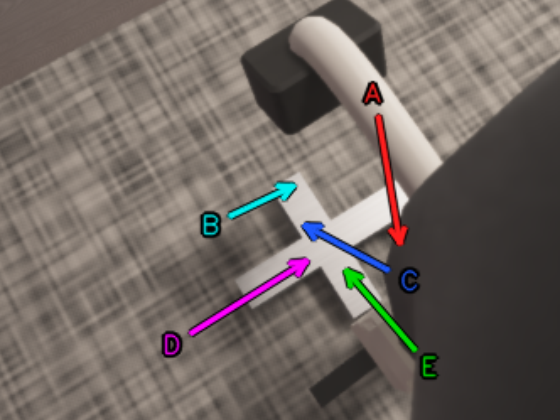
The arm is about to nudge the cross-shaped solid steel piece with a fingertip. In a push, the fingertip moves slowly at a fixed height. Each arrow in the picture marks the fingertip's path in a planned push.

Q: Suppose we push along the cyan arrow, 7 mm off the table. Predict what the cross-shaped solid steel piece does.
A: It slides, and turns clockwise by about 25° (seen from above).
